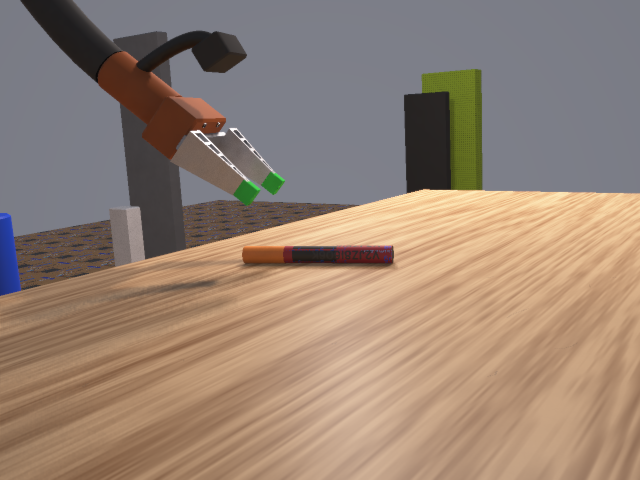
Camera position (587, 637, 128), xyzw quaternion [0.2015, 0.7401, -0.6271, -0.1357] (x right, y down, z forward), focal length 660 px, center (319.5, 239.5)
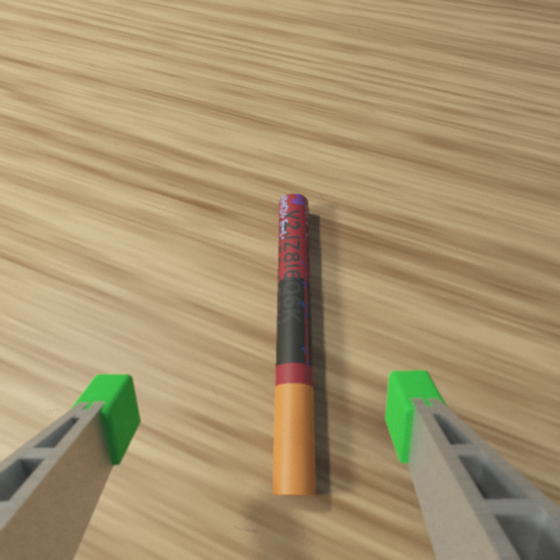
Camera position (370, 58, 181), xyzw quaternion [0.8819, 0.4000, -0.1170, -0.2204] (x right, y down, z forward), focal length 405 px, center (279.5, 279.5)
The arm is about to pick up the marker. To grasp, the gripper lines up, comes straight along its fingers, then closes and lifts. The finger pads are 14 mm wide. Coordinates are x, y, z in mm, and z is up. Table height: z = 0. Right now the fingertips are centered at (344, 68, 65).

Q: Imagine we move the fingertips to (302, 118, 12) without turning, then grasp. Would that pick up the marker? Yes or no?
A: Yes

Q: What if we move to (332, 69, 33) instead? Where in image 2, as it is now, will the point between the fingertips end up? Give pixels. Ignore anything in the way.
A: (248, 391)

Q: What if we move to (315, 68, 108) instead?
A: (161, 249)

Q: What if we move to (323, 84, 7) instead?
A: (267, 367)

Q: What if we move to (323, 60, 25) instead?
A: (215, 393)
